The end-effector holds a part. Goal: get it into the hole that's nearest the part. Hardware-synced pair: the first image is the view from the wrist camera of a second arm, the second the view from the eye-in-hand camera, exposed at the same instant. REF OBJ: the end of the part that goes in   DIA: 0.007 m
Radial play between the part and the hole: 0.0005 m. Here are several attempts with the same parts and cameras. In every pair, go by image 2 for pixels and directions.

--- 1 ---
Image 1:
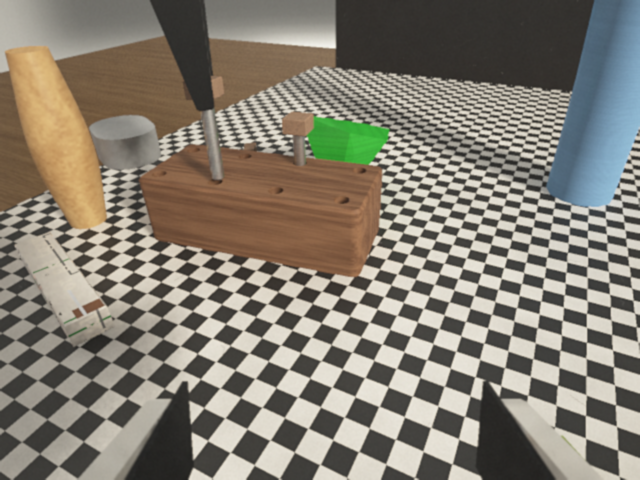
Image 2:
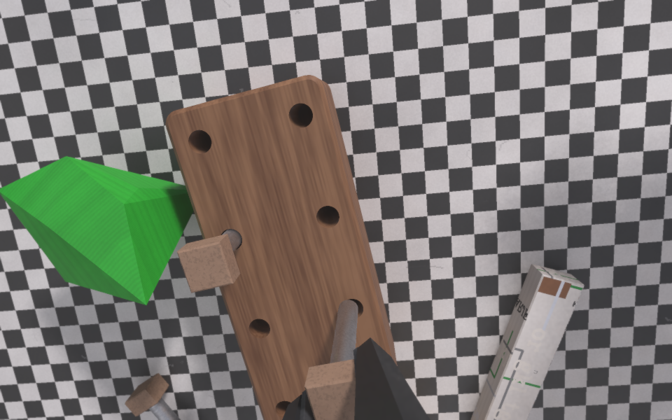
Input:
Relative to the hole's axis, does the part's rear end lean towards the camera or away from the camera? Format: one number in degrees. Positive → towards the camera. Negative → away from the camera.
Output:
-2

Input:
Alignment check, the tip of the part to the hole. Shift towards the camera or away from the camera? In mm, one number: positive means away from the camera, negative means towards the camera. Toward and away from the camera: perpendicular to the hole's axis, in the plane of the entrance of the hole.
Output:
+1.4

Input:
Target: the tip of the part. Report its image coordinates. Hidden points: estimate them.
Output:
(348, 307)

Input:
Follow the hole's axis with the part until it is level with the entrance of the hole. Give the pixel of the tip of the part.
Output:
(348, 305)

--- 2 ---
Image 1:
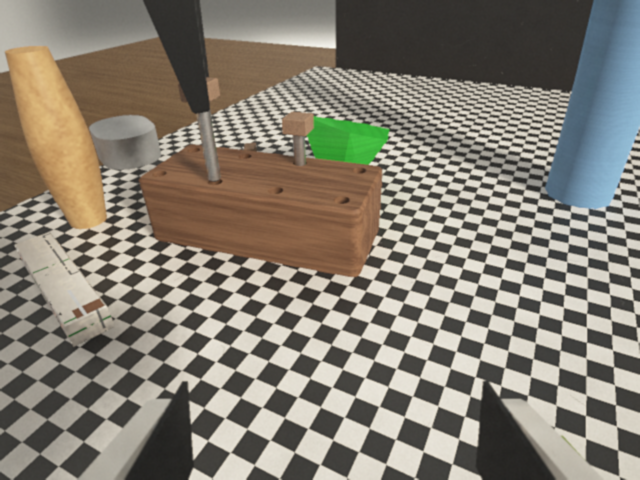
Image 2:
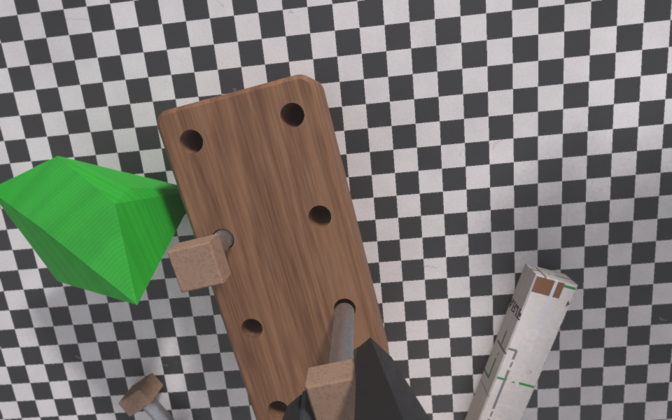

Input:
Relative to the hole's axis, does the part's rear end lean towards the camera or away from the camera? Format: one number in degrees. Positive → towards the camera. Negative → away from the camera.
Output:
0

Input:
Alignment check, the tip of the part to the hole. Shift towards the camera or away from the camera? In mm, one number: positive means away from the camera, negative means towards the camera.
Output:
0.0

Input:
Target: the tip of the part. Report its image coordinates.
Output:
(344, 310)

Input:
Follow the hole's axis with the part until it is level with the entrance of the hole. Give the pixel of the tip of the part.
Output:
(344, 308)
